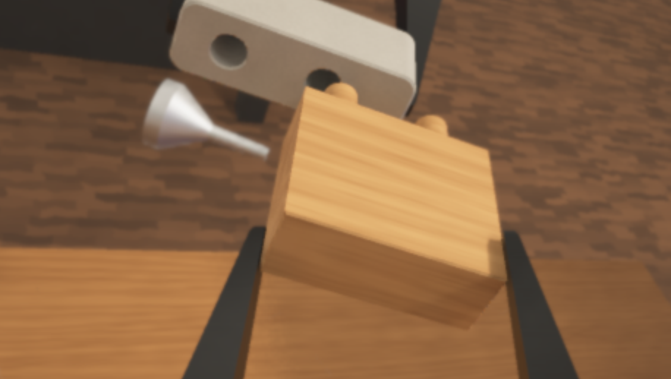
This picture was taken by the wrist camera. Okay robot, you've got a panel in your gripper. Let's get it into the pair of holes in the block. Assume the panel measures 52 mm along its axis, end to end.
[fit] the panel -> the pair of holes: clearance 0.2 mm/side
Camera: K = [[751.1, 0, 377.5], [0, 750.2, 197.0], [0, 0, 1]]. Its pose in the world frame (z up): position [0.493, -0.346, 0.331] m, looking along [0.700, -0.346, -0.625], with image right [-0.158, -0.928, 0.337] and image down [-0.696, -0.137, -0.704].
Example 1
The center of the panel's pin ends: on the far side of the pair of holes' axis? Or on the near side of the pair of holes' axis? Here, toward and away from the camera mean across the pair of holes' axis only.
far side
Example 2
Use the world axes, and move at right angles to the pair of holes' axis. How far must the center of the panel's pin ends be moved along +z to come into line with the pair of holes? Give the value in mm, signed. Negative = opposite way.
0.5
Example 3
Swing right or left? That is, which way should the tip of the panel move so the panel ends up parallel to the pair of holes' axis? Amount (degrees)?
0°
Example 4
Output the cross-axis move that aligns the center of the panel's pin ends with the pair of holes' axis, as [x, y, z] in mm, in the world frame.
[5.2, 25.8, 0.5]
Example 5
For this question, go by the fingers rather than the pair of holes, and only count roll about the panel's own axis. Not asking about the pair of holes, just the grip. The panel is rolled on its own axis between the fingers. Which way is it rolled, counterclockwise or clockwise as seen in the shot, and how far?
Clockwise, 22°
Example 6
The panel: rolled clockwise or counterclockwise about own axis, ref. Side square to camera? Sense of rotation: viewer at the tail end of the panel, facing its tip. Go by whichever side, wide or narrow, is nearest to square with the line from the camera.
clockwise
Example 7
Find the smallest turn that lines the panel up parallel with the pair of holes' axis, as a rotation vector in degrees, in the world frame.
[0, 0, 0]
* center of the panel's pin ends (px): [386, 112]
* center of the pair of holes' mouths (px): [276, 69]
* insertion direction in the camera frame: [0.02, -0.64, 0.76]
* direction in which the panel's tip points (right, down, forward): [0.02, -0.65, 0.76]
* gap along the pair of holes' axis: 2.7 mm
